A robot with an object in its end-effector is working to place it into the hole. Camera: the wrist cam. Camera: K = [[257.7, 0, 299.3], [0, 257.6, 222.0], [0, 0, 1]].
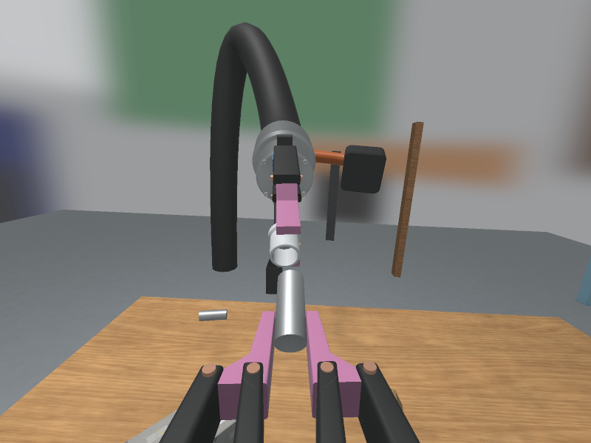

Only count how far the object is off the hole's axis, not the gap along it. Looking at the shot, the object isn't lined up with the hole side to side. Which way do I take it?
Left
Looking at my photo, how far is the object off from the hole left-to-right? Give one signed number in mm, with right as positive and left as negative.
+2.8 mm
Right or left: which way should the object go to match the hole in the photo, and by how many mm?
Left, 2.8 mm
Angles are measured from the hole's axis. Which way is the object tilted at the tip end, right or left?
Right
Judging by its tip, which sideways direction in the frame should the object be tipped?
Left
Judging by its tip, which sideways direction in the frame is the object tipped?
Right
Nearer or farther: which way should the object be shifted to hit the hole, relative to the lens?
Nearer
